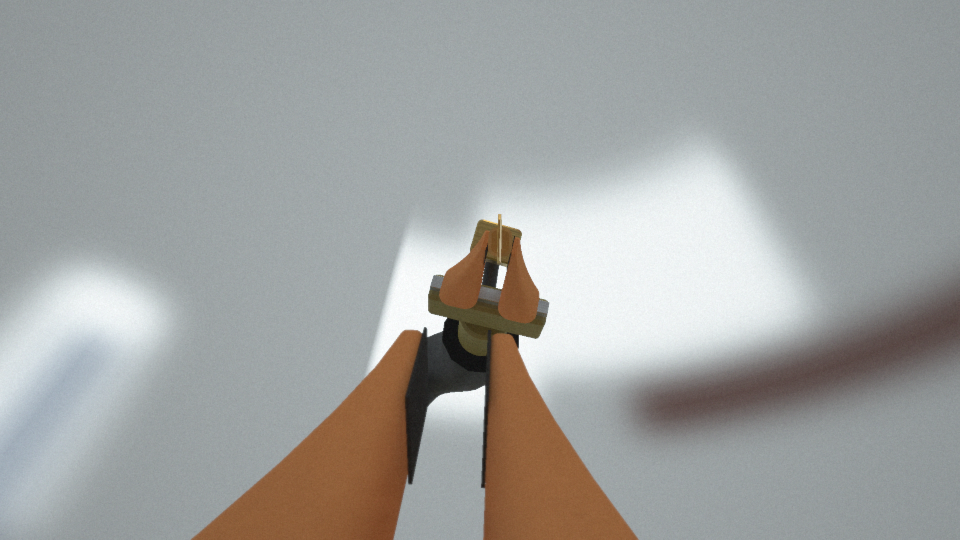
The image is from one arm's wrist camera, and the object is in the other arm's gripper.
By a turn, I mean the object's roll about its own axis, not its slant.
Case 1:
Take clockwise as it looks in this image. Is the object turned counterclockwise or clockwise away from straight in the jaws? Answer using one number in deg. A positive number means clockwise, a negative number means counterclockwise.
-11.8
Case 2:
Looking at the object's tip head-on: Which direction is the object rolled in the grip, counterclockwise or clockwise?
counterclockwise
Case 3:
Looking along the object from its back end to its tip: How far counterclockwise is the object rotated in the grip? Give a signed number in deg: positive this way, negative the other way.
-11.8
